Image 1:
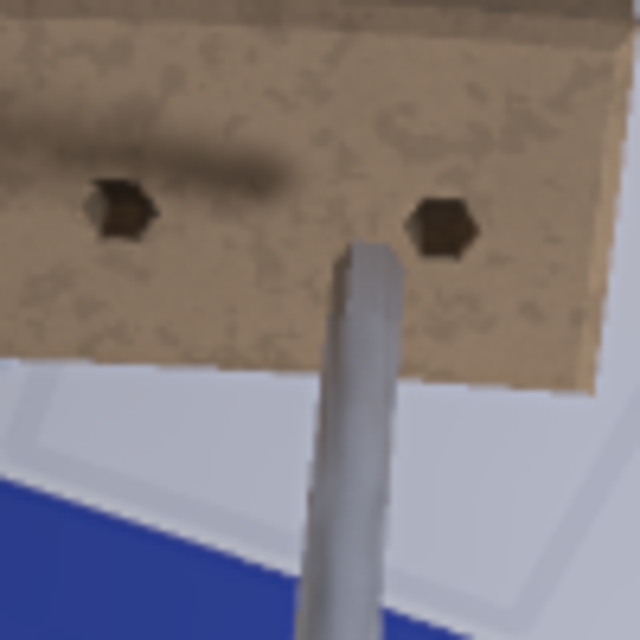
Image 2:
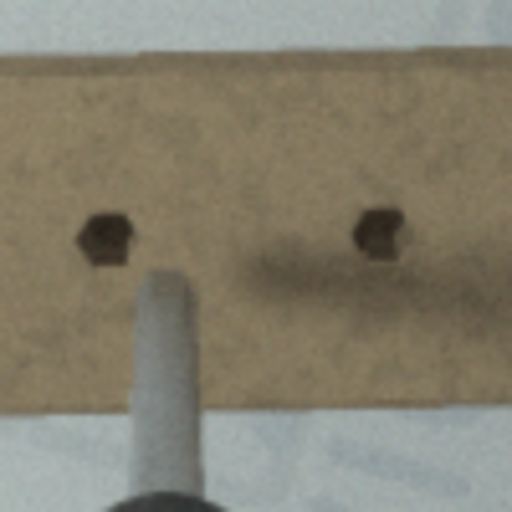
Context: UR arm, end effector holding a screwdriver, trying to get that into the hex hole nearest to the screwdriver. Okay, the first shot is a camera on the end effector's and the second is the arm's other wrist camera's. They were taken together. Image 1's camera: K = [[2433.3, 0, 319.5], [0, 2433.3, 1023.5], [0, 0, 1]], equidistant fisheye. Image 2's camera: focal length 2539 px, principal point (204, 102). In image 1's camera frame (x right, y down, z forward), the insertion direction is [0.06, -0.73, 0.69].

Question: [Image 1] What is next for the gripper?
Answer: Swing the screwdriver's back end 5.7° toward the viewer, pivoting on its leading end. Move the screwdriver 5 mm to the right and 1 mm away from the viewer. Then guide it straight in.
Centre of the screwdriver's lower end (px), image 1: (369, 265)
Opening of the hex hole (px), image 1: (439, 229)
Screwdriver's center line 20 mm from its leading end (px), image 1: (354, 428)
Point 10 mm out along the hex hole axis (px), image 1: (437, 290)
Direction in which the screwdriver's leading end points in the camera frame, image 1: [0.06, -0.79, 0.61]
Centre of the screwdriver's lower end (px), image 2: (166, 292)
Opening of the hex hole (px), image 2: (109, 241)
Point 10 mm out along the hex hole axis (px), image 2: (106, 281)
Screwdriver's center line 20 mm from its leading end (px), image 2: (166, 362)
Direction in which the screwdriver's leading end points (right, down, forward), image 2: [-0.01, -0.21, 0.98]
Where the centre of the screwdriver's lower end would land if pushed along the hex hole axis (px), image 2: (166, 254)
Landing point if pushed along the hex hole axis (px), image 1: (374, 209)
